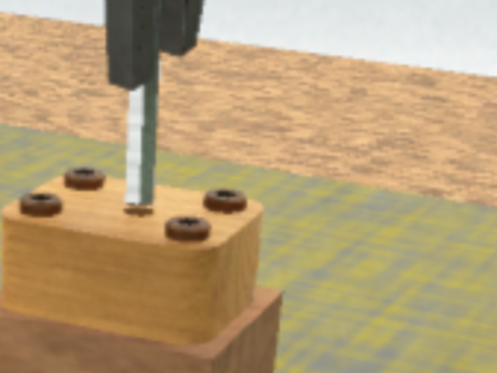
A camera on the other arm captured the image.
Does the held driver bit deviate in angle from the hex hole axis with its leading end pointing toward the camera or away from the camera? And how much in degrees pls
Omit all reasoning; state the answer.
13.9° toward
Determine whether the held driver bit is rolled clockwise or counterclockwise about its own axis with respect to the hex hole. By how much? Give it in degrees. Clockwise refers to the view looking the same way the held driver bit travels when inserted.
Hard to tell from this view: probably between 35.0° clockwise and 8.0° counterclockwise. A closer look or another angle would help.
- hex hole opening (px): x=139, y=211
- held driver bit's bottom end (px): x=139, y=204
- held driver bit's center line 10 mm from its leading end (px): x=142, y=131
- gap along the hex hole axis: 1 mm
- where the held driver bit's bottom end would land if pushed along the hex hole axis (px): x=139, y=211
